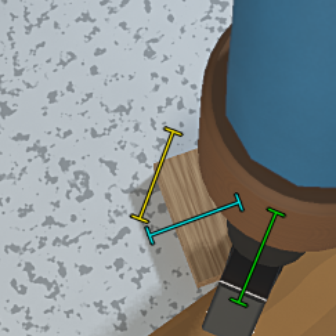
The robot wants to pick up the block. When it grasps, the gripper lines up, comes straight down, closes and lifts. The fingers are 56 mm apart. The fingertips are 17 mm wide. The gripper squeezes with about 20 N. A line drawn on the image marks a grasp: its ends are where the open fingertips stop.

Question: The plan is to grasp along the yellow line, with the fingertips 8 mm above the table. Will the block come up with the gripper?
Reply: No
